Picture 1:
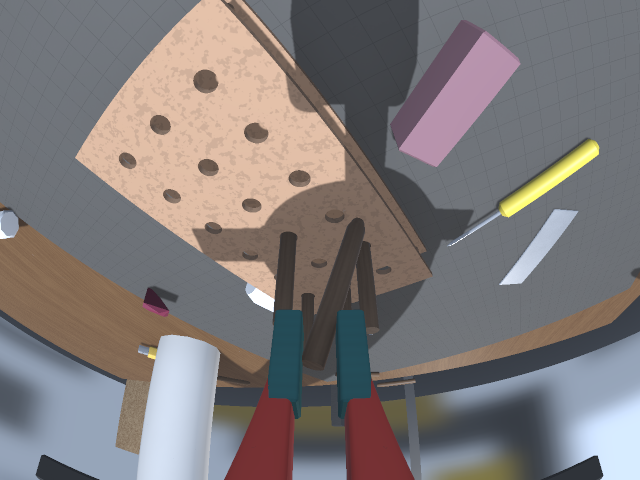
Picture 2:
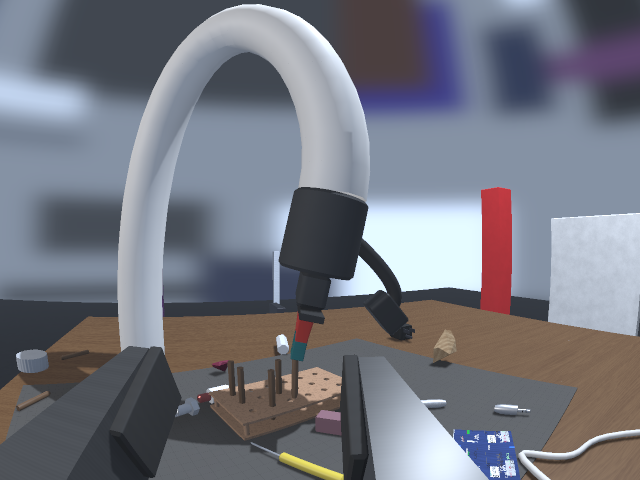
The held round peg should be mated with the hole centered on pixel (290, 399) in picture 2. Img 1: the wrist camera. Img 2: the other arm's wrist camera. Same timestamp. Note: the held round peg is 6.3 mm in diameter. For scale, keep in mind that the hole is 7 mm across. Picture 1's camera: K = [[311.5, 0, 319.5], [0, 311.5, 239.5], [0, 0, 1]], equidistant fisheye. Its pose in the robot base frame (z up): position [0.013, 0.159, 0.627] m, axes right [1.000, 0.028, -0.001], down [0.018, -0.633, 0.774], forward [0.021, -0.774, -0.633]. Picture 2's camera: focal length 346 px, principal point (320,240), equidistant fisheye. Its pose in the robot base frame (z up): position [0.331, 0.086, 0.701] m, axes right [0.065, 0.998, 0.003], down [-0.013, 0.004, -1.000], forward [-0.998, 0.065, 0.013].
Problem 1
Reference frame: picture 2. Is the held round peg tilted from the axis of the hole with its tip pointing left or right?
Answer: left
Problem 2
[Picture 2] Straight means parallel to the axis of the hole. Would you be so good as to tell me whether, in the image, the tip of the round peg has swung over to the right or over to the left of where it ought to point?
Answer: It has swung 2° over to the left.
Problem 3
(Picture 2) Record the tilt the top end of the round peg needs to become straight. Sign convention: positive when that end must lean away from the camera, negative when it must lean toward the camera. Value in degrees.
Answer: -17°
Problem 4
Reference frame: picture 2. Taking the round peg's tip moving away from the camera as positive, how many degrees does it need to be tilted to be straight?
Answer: 17°
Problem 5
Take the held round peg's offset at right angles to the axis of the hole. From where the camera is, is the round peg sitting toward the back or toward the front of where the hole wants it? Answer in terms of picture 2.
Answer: front
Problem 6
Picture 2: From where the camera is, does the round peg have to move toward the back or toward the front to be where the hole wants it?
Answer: back
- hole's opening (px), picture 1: (334,216)
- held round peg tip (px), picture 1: (358,222)
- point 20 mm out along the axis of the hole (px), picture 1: (336,262)
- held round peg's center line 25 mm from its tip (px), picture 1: (339,281)
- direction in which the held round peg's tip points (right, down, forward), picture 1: [0.29, -0.71, 0.64]
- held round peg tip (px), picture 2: (294,398)
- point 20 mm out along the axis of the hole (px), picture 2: (290,381)
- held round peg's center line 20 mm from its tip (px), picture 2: (294,377)
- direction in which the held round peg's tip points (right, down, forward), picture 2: [-0.02, 0.95, -0.31]
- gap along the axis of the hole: 5.8 mm
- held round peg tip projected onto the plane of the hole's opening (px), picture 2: (294,403)
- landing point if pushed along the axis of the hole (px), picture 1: (356,210)
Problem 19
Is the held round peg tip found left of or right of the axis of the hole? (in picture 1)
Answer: right
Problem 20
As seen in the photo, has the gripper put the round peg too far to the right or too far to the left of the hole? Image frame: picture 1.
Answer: It has put it too far to the right.
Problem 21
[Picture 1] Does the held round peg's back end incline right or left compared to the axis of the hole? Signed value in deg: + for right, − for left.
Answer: -16
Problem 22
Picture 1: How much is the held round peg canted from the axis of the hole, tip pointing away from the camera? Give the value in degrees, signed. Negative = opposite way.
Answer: 5
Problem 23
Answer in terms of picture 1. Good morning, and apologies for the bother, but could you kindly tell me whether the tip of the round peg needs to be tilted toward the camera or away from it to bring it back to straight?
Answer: Toward
